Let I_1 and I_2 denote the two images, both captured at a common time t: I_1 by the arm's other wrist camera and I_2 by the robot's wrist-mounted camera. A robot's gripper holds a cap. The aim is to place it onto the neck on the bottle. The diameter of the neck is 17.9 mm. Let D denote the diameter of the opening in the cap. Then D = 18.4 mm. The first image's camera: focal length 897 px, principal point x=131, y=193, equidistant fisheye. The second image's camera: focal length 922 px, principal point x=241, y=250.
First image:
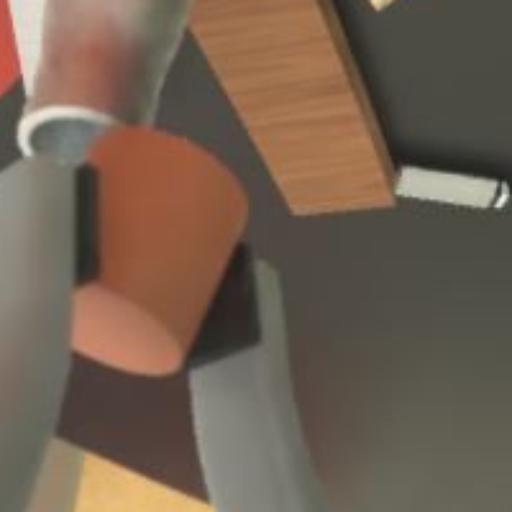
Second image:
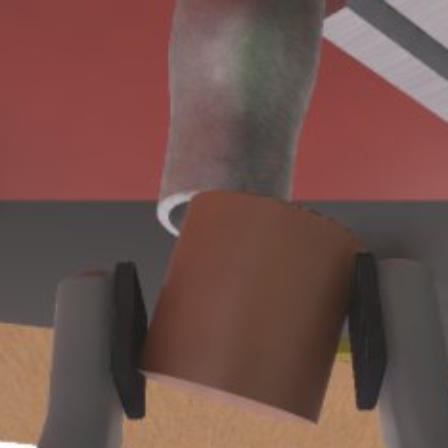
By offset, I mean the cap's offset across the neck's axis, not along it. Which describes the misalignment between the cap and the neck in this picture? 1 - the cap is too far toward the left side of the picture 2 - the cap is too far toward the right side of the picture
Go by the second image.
2
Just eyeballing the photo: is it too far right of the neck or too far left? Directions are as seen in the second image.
It's too far right.
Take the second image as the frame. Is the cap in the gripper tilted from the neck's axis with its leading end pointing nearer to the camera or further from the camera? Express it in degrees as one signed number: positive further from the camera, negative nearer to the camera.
-11
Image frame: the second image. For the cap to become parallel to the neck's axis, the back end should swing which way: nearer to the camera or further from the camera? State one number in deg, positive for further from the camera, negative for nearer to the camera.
-11
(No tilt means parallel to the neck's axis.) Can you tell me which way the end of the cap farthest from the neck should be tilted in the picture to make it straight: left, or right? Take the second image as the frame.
Right
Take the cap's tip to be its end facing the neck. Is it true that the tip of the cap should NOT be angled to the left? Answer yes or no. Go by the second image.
no
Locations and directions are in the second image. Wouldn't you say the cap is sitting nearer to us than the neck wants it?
Yes
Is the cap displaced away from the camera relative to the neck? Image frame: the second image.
No
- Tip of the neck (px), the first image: x=80, y=150
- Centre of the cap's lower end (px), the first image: x=168, y=183
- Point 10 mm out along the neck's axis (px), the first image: x=65, y=212
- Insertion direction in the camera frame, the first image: [0.17, -0.83, 0.53]
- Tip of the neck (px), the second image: x=221, y=223
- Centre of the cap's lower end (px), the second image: x=277, y=224
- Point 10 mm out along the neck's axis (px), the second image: x=212, y=291
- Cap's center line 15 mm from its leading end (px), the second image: x=242, y=341
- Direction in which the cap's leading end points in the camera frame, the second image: [0.28, -0.93, 0.22]
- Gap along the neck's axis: 4.2 mm
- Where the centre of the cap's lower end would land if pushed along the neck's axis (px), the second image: x=280, y=194
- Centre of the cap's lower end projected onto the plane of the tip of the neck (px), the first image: x=173, y=157
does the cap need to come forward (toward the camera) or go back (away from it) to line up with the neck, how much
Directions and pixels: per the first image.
back, 3.0 mm
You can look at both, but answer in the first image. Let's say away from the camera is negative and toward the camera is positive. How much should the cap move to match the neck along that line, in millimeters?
-3.0 mm
